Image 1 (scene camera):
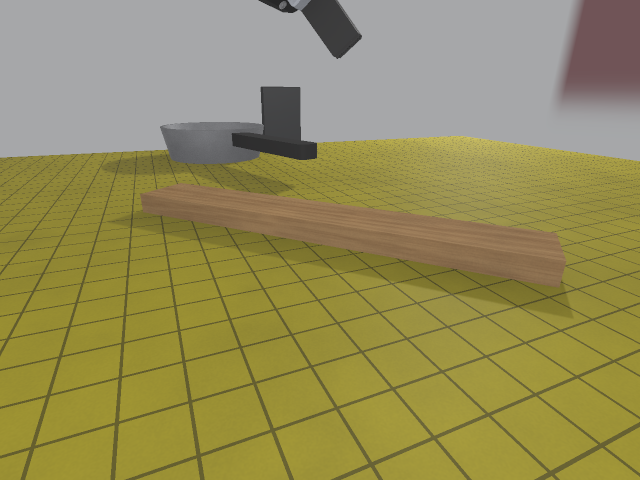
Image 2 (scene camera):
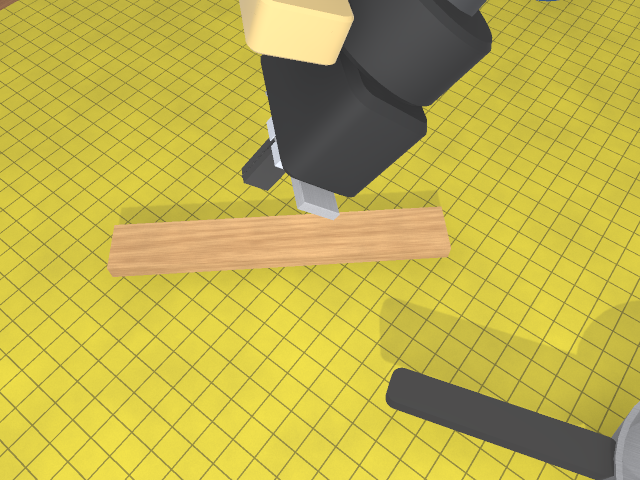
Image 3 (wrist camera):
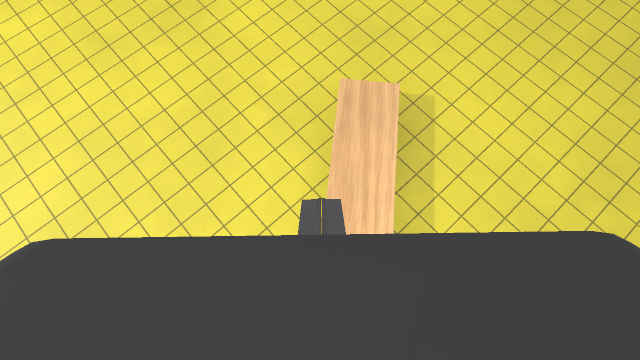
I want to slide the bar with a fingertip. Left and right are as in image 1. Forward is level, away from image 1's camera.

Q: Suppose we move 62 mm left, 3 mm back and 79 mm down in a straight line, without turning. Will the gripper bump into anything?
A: No.
